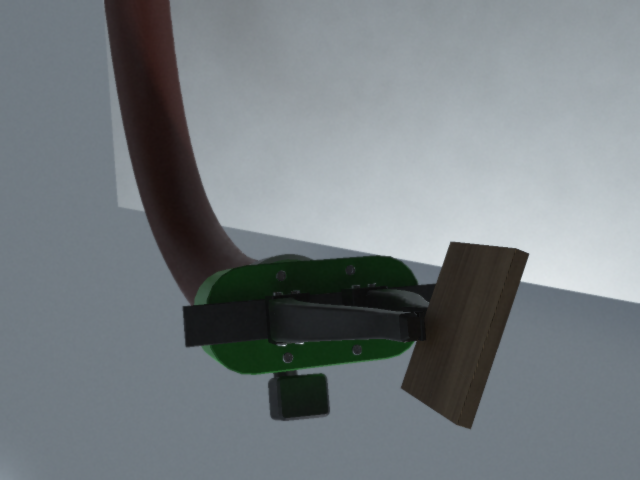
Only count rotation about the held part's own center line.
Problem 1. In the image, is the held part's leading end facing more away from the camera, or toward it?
toward

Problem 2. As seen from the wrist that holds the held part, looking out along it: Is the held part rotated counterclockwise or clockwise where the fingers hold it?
counterclockwise

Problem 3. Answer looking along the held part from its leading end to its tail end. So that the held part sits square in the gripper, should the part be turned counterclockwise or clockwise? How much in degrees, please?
23° counterclockwise
